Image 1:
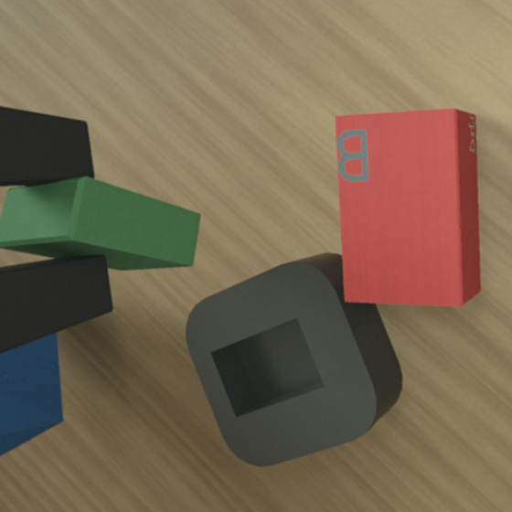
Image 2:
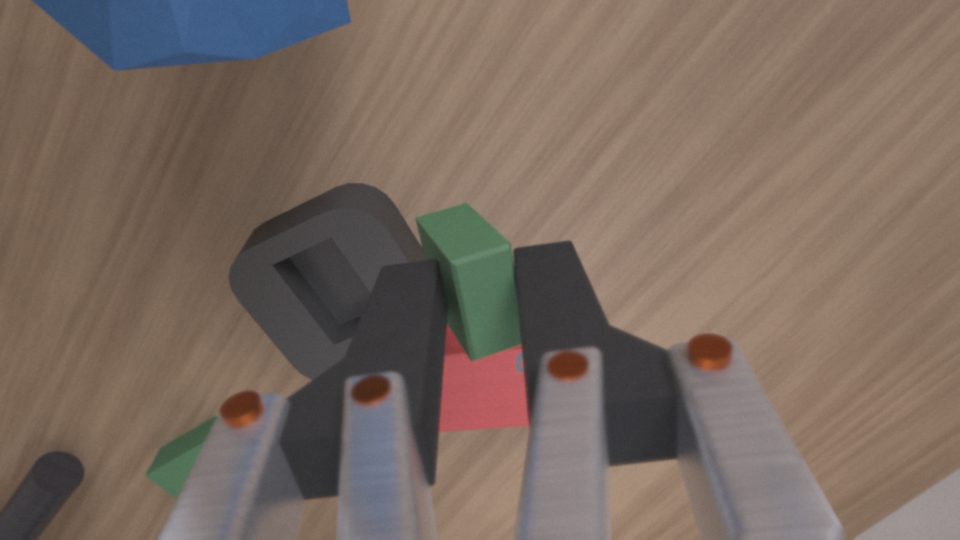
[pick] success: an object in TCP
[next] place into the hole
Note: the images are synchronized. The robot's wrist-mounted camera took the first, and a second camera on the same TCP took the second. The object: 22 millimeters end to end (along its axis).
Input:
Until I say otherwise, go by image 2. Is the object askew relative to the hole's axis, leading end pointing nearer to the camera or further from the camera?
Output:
Further
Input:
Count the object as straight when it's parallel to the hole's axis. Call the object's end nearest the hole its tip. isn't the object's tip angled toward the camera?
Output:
no
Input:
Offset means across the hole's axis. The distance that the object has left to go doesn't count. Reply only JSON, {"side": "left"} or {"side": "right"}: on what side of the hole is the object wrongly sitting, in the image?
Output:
{"side": "right"}
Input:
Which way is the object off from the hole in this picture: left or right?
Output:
right
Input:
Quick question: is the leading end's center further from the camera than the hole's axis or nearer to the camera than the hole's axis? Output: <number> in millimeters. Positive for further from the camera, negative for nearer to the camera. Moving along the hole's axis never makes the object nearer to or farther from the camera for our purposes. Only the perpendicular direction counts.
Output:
-20.8
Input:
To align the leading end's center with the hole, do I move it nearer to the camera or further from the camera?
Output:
Further
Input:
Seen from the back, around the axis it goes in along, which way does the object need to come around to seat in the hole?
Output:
Counterclockwise
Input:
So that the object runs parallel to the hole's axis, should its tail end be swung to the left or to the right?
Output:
Left
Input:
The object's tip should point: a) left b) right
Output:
b
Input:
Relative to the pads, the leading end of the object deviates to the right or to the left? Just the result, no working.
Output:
Left
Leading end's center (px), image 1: (163,243)
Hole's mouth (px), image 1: (265,369)
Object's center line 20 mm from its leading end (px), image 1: (48,215)
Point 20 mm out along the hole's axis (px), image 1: (187,411)
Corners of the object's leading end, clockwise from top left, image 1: (135,224), (200,218), (193,263), (127,267)
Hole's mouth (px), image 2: (332,293)
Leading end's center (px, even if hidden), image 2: (450,254)
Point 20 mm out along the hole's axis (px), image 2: (311,355)
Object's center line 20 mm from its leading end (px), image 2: (487,300)
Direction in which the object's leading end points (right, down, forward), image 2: [-0.33, -0.37, 0.87]
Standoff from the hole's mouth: 9.9 mm
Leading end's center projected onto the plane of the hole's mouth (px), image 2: (452,228)
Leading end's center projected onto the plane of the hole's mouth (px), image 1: (203,237)
